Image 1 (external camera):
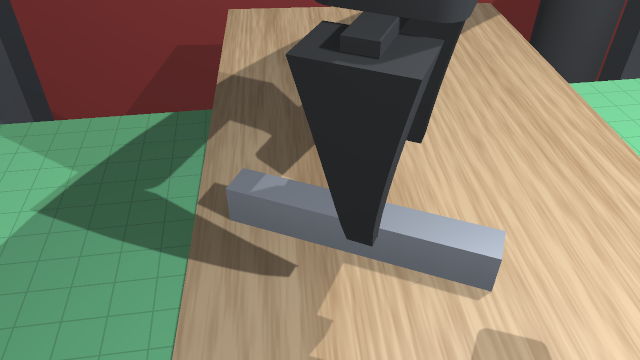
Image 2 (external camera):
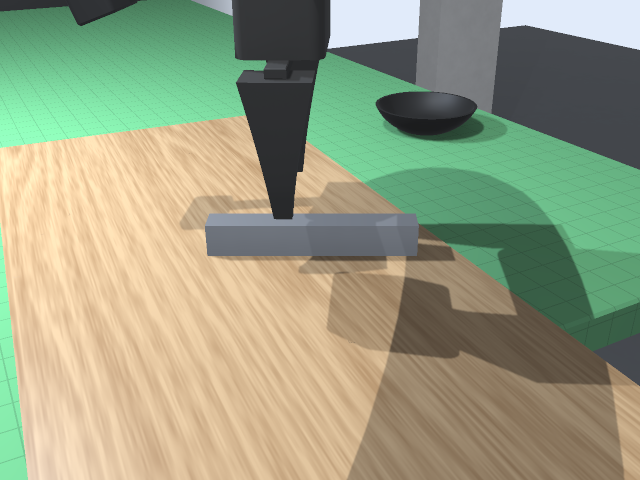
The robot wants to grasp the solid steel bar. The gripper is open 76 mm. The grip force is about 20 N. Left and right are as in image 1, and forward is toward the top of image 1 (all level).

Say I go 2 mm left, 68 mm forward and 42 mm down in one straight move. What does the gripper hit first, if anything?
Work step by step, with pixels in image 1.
Path of the gripper's tip: (390, 182) to (369, 167)
Height above the table: 44 mm to 1 mm
After 40 mm, a finger hits the solid steel bar at (365, 218).
Answer: The solid steel bar
